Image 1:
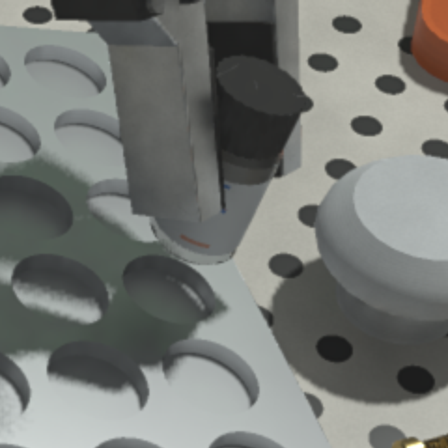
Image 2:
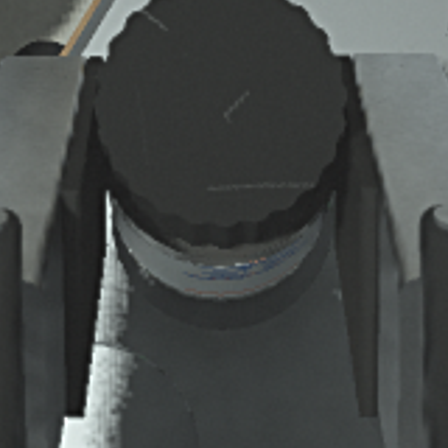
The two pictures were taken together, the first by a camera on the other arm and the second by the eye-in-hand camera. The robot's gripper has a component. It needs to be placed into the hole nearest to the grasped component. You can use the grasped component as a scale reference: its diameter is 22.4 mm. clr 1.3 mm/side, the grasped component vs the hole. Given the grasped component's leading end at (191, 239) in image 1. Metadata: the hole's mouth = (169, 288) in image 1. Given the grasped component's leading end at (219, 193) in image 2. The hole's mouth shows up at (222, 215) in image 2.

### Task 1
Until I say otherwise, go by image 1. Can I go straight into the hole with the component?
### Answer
Yes. It's lined up and straight, so guide it straight in.
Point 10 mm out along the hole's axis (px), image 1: (183, 259)
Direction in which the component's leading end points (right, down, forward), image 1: [-0.27, 0.61, 0.74]
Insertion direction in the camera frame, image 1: [-0.28, 0.61, 0.74]
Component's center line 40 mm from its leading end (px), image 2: (220, 110)
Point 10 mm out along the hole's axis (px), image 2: (222, 199)
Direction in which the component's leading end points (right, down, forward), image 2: [0.00, 0.37, 0.93]
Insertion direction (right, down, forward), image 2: [0.01, 0.37, 0.93]
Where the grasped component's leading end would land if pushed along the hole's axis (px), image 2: (219, 219)
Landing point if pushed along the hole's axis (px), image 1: (168, 287)
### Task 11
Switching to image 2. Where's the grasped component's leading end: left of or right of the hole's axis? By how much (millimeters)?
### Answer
0 mm
